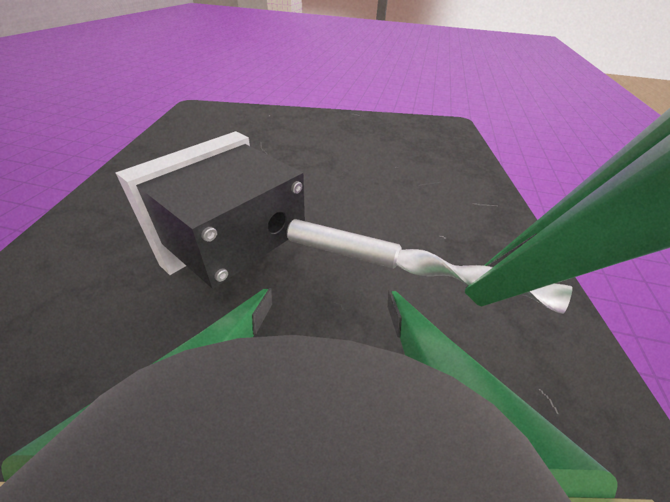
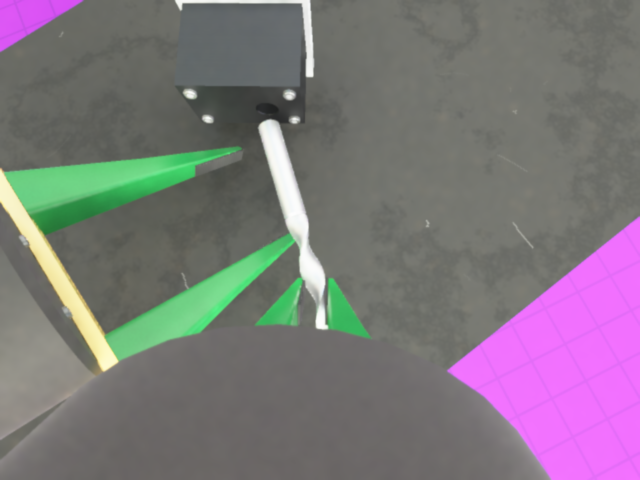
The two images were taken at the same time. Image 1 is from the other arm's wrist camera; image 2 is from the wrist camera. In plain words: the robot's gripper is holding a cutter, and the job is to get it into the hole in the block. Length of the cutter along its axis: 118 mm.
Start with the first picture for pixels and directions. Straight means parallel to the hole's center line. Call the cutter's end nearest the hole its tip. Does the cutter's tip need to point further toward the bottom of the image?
No
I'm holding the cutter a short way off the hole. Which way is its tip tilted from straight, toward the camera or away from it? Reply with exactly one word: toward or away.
toward
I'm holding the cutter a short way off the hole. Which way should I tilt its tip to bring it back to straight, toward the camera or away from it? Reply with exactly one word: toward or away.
away
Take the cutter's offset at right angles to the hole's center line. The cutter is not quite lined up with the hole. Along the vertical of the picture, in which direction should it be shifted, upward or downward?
Downward
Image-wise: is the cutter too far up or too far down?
Too far up
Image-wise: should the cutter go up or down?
Down
